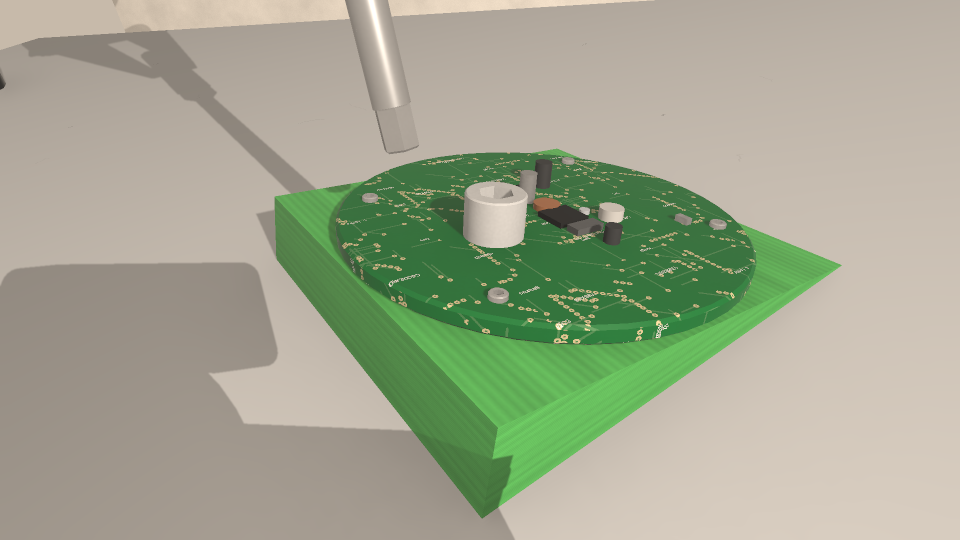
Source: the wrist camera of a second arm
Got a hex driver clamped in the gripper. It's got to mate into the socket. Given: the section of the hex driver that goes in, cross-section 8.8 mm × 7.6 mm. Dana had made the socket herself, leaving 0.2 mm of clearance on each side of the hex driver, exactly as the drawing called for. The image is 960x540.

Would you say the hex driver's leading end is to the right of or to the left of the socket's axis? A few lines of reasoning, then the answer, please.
Tip at [402, 149], socket at [496, 192]
Gap along the axis ≈ 10.8 mm
Pushed straight in, it lands at [402, 193]
Its miss has a component of 93.4 px left
Scale that way ≈ 4.11 px/mm
Offset = 93.4 / 4.11 = 22.7 mm
Final answer: Left
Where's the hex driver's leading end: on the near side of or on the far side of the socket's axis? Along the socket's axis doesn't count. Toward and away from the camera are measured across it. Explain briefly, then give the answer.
Tip at [402, 149], socket at [496, 192]
Gap along the axis ≈ 10.8 mm
Pushed straight in, it lands at [402, 193]
Its miss has a component of 4.9 px to the near side
Scale that way ≈ 1.5 px/mm
Offset = 4.9 / 1.5 = 3.3 mm
Final answer: Near side
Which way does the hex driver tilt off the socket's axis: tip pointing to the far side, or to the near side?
Near side
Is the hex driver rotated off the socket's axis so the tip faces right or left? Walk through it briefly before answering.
Tip at [402, 149]
30 mm back along its center line: [368, 9]
If it were straight, that would be at [400, 7]
The difference has a component of 33.6 px left
At about 4.84 px/mm, that's 33.6 / 4.84 = 6.9 mm
Its back end leans asin(6.9 / 30) = 13° that way, so its tip points right
Final answer: Right
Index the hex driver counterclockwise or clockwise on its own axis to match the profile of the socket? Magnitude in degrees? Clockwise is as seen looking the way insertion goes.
12° clockwise
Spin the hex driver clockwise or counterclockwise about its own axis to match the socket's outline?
Clockwise
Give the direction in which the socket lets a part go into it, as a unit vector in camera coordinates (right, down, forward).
[-0.05, 0.88, 0.48]
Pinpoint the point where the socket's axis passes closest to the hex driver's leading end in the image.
[499, 149]
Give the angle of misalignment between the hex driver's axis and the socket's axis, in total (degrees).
15
